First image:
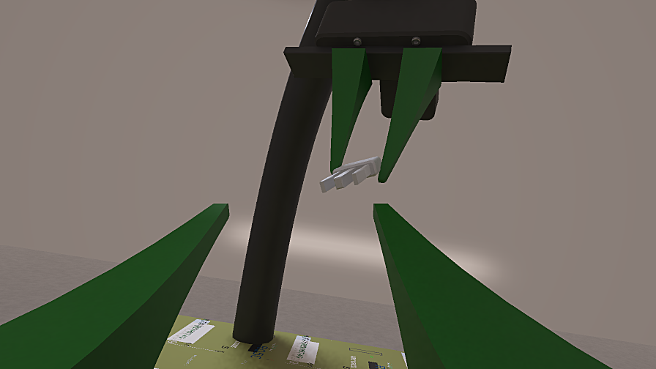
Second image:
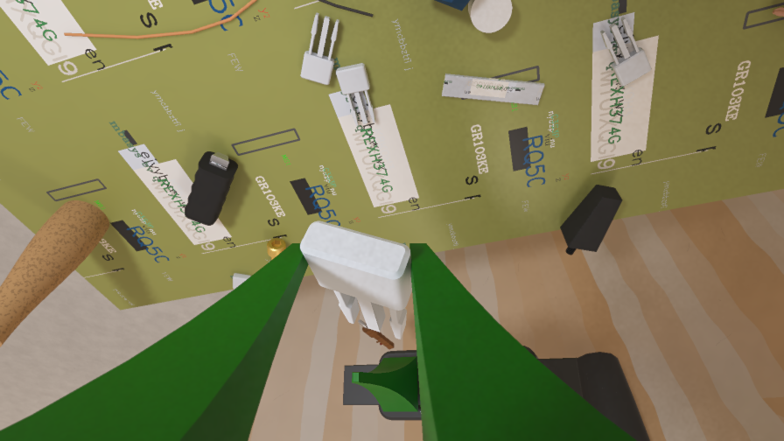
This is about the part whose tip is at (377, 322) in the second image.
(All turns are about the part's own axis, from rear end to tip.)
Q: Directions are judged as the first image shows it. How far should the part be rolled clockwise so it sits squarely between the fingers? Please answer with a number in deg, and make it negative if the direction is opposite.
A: 19

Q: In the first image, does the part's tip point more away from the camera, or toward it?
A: Toward

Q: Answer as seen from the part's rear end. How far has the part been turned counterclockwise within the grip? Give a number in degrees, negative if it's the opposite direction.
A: -19

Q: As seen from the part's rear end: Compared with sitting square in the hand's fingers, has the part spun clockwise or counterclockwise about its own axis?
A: Clockwise
